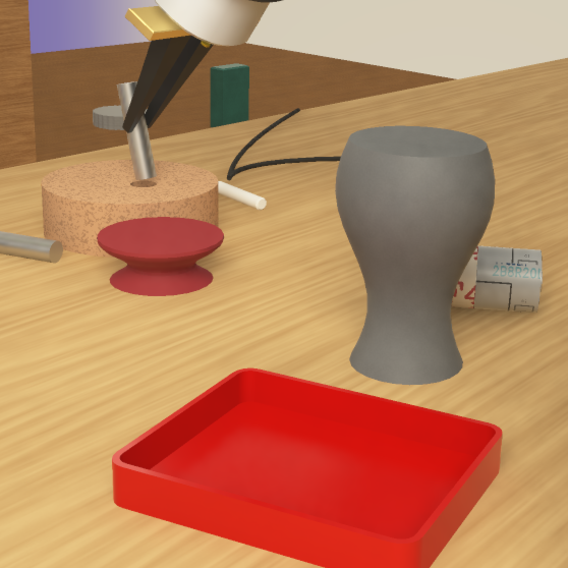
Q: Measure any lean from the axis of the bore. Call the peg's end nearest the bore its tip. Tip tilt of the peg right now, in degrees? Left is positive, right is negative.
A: -10°
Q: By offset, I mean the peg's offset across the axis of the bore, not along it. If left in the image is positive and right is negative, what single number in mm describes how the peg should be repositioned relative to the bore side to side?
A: +1.6 mm
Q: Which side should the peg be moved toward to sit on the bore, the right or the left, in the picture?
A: left
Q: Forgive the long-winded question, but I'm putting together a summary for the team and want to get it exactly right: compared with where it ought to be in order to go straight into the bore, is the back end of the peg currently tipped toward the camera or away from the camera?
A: Away
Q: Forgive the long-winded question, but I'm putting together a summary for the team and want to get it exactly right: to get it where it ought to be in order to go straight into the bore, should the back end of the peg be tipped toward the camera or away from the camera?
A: Toward
